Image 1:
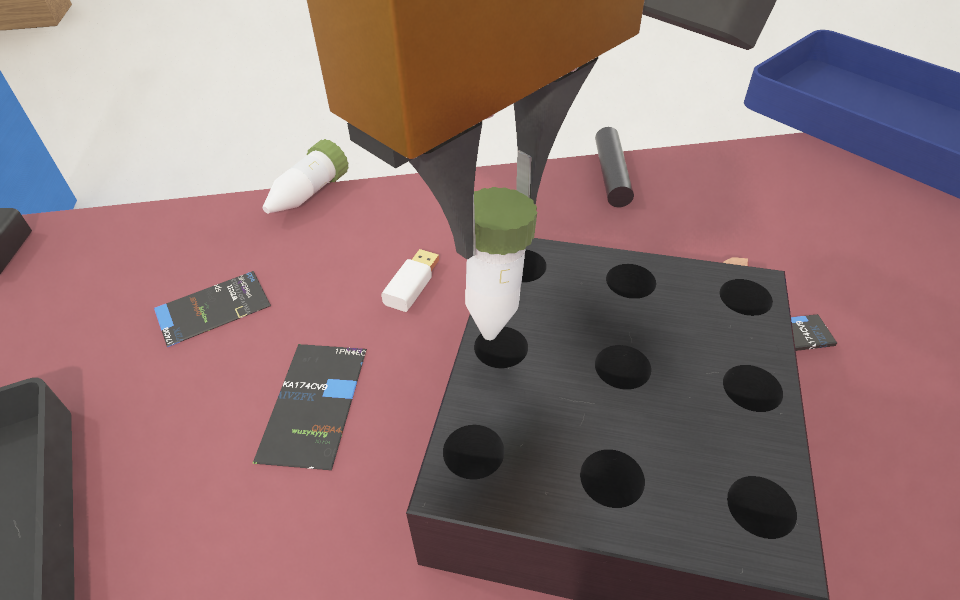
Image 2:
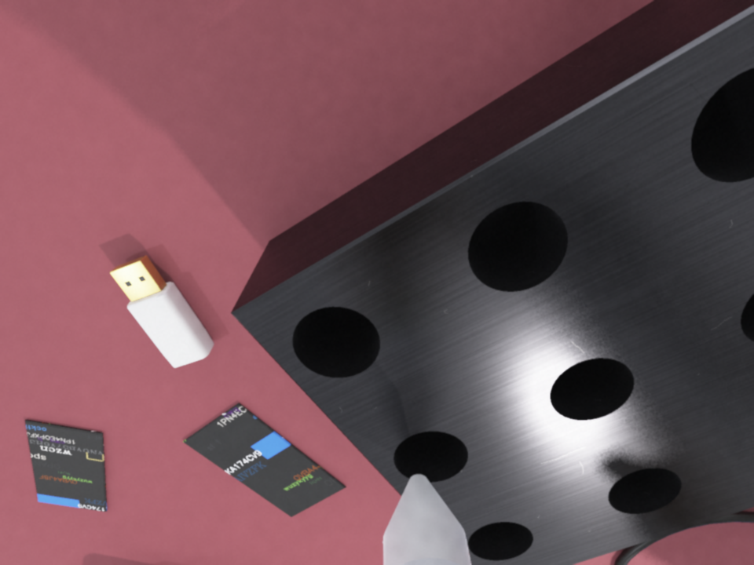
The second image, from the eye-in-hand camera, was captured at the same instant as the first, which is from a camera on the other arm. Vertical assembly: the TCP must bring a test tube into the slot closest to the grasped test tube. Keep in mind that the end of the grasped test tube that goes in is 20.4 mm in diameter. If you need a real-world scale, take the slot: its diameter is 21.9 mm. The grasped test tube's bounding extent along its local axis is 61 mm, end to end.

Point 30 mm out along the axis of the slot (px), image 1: (501, 295)
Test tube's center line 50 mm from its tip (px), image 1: (497, 234)
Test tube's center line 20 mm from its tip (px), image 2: (424, 546)
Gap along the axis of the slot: 0.58 cm
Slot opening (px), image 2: (430, 457)
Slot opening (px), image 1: (501, 346)
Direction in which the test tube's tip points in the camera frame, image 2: [0.00, -0.39, 0.92]

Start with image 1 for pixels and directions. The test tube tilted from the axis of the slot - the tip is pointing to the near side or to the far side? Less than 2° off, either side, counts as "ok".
Near side
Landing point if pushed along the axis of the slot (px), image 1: (489, 344)
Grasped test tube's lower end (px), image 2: (418, 480)
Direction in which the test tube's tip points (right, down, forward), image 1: [-0.05, 0.74, 0.67]
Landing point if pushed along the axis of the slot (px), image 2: (416, 463)

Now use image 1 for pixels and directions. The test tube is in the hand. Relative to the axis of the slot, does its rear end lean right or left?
Right

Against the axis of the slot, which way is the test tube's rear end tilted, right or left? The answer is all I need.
Right
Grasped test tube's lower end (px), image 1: (489, 335)

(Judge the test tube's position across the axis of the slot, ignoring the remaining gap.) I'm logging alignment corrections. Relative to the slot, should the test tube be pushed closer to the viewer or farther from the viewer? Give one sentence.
It should be pushed closer to the viewer.

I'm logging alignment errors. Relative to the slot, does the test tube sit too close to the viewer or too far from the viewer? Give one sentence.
It sits too far from the viewer.

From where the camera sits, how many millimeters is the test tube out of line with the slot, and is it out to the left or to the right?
4.7 mm, to the left
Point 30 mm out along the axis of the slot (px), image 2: (444, 563)
